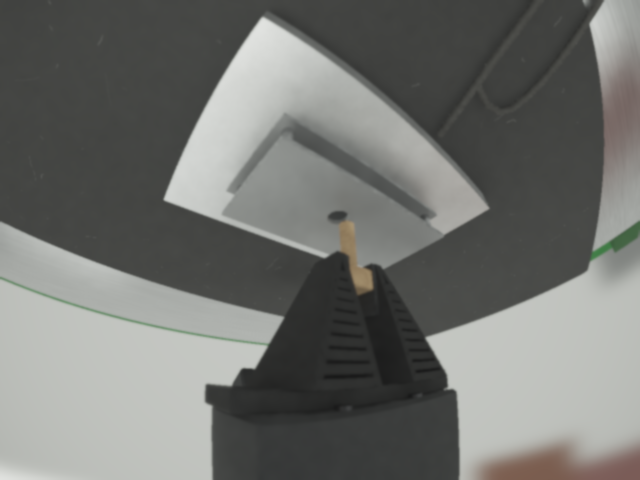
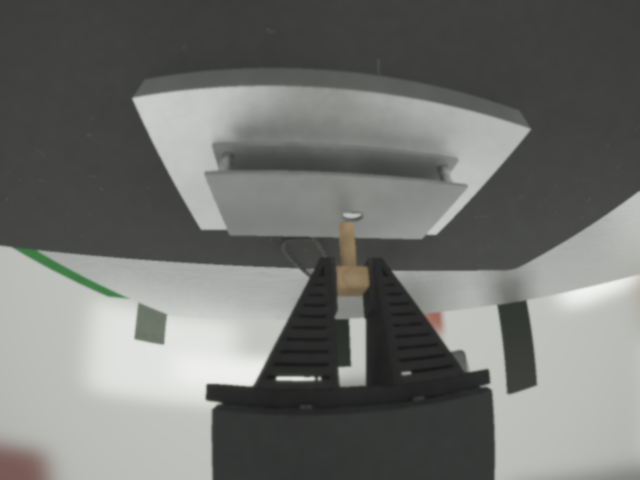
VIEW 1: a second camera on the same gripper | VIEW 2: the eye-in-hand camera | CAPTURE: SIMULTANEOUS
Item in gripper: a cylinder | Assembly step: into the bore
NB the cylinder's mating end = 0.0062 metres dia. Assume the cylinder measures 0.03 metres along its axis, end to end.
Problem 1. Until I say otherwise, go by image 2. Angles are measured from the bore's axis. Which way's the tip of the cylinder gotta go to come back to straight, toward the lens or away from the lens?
Toward
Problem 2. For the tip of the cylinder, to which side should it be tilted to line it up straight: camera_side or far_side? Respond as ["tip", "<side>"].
["tip", "camera_side"]
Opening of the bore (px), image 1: [338, 217]
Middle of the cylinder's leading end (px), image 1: [346, 223]
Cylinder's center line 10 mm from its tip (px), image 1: [347, 244]
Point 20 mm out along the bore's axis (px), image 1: [342, 259]
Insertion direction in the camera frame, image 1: [-0.05, -0.84, 0.54]
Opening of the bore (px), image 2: [352, 216]
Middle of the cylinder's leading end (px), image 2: [345, 223]
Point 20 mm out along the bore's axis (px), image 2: [356, 261]
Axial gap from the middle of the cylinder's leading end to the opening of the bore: 2.5 mm
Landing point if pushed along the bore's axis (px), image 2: [345, 218]
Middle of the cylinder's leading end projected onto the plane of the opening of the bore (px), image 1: [345, 218]
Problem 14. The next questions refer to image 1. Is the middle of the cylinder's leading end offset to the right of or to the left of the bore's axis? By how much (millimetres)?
Right, 3.2 mm
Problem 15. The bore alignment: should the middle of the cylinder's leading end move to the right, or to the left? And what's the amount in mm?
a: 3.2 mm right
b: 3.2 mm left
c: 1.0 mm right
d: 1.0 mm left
b
